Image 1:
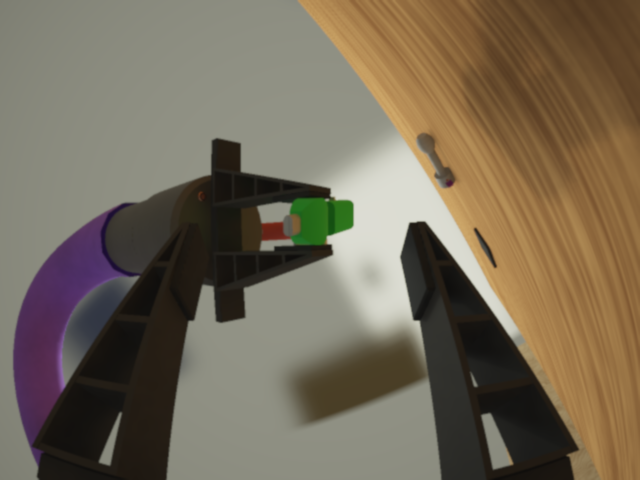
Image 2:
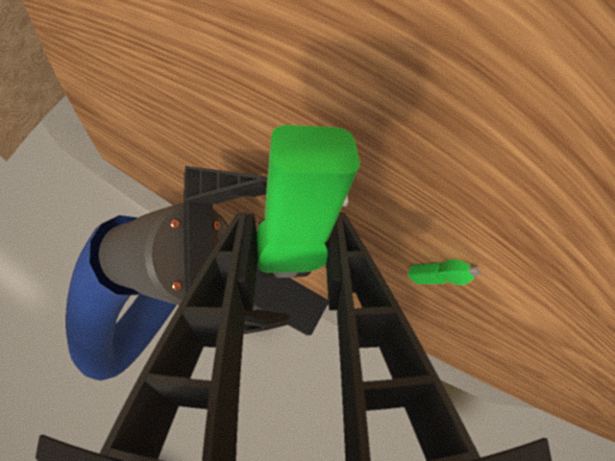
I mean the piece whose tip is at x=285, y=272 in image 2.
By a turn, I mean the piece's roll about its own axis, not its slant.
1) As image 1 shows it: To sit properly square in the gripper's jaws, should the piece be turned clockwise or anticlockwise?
Anticlockwise
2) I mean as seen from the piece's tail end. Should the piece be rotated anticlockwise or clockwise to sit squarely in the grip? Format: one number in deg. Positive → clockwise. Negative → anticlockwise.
5
